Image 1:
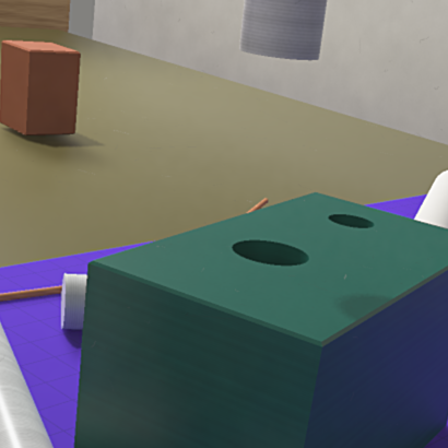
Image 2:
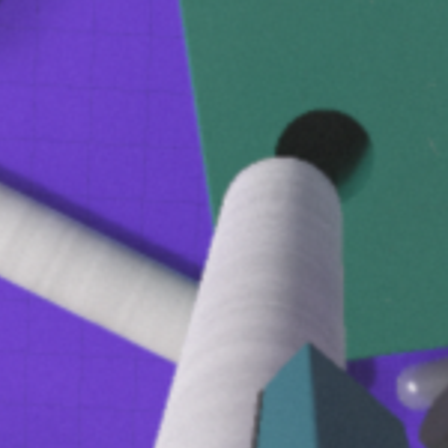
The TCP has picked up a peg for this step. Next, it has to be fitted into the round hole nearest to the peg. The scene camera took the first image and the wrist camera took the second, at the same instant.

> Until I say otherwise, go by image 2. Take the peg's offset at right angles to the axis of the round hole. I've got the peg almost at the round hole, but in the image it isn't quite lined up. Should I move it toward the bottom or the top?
bottom
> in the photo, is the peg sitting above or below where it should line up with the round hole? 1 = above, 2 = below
1
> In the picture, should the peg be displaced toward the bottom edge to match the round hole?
Yes
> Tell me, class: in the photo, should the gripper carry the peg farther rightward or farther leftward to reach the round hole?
It should carry it farther rightward.
